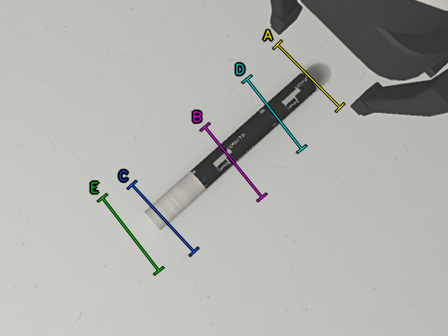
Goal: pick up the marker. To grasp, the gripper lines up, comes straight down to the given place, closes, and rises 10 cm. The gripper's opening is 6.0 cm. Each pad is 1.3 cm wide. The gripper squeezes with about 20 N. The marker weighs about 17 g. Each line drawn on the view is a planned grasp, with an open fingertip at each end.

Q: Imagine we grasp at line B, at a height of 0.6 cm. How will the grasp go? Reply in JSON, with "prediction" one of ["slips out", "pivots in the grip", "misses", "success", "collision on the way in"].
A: {"prediction": "success"}
